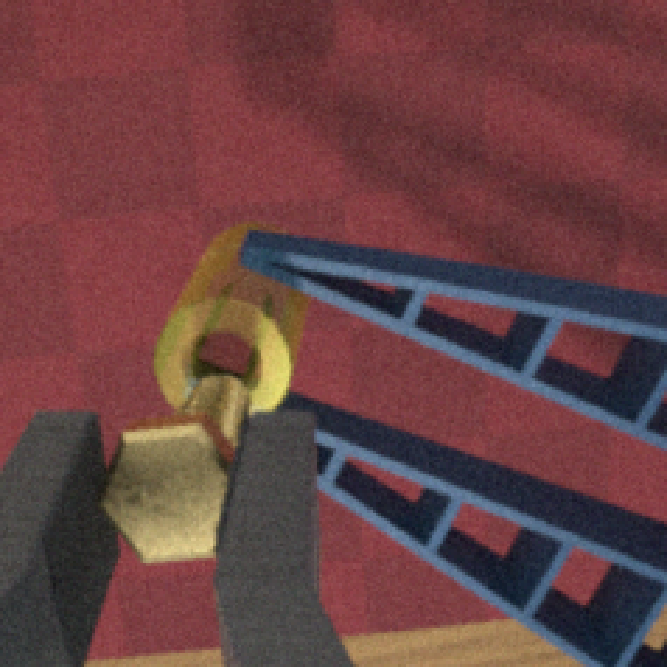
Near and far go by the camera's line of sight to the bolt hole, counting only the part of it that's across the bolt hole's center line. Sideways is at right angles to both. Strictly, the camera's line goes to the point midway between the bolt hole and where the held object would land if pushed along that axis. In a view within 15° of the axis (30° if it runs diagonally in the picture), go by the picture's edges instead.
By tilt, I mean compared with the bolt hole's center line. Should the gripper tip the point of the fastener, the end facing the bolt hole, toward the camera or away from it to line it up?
Toward the camera
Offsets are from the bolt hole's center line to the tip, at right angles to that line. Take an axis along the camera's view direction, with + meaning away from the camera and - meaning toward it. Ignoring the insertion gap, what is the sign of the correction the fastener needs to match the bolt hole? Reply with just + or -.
-
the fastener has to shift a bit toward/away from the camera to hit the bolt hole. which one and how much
toward, 2.3 mm
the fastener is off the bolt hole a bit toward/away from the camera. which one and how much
away, 2.3 mm
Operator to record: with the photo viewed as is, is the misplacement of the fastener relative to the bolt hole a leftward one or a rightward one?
Rightward
